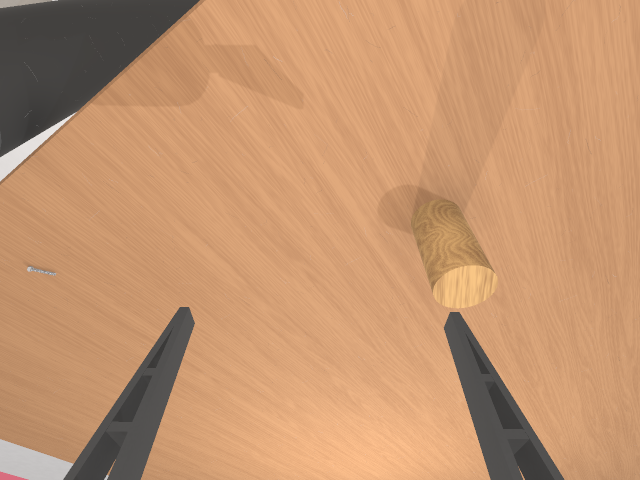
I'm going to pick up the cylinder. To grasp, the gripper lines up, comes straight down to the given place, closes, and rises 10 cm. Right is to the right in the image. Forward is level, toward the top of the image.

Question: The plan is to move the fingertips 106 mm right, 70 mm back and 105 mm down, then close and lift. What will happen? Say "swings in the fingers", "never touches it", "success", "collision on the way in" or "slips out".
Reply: success

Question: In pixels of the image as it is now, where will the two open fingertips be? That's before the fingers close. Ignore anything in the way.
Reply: (396, 263) and (526, 265)

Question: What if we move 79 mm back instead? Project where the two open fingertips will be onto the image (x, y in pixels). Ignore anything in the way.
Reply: (227, 409) and (411, 412)

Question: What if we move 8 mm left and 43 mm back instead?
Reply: (196, 373) and (407, 377)

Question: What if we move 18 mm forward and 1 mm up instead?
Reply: (179, 285) and (459, 290)

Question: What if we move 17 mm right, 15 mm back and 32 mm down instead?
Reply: (253, 282) and (456, 285)
